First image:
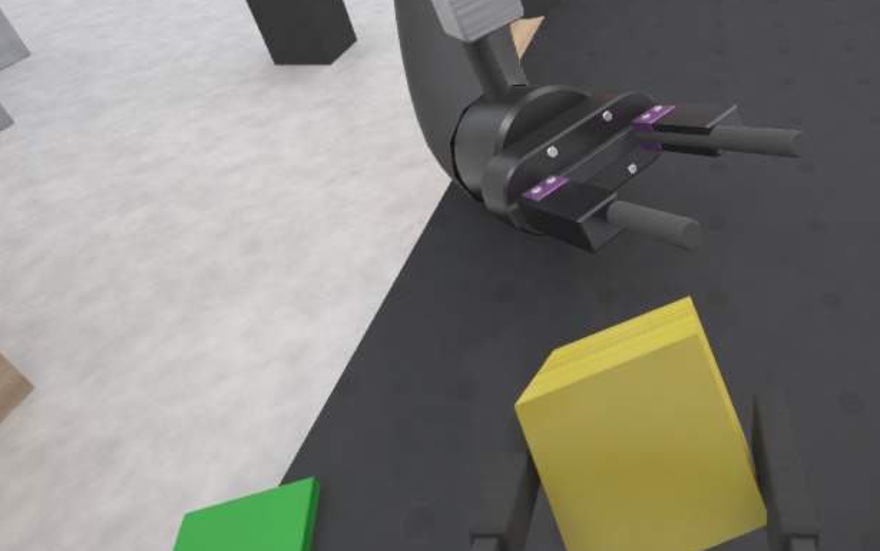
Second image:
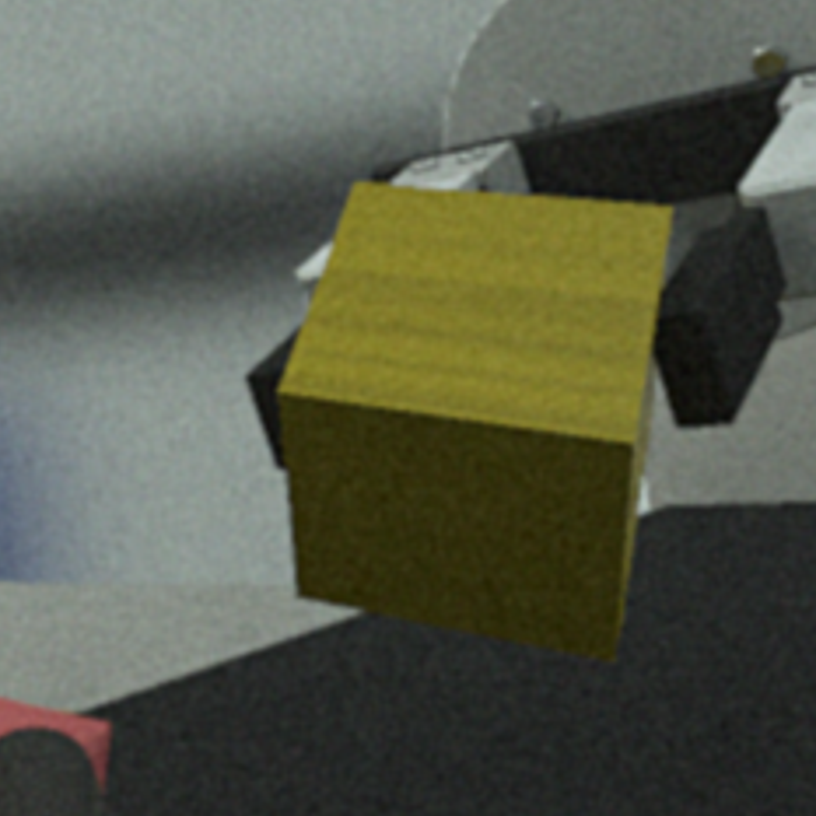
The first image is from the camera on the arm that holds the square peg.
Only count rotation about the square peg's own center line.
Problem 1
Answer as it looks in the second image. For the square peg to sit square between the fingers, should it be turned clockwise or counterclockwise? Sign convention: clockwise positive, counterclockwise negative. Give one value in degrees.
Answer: -21
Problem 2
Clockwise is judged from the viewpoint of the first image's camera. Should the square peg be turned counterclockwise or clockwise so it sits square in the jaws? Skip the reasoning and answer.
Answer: Clockwise
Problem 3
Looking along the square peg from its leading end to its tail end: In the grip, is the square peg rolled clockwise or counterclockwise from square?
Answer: Clockwise
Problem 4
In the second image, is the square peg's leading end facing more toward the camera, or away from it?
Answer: Toward
